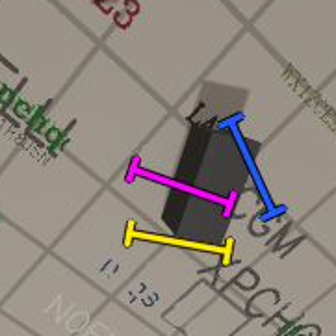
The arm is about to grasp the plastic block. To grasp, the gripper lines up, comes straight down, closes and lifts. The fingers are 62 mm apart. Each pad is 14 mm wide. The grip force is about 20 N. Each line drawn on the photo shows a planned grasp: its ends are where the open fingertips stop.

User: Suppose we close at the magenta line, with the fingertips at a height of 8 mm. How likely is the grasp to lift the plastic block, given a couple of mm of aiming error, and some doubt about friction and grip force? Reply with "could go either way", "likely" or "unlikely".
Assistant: likely
